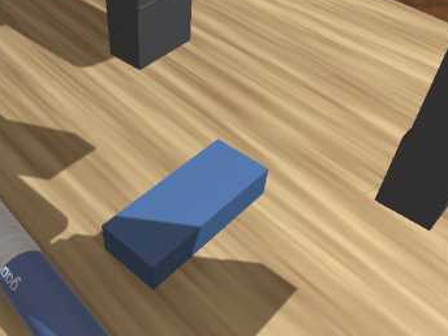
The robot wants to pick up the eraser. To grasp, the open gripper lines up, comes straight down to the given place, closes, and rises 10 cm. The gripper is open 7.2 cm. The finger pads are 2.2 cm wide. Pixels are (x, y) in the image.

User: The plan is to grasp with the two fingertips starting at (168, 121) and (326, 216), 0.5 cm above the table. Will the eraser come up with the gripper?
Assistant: Yes
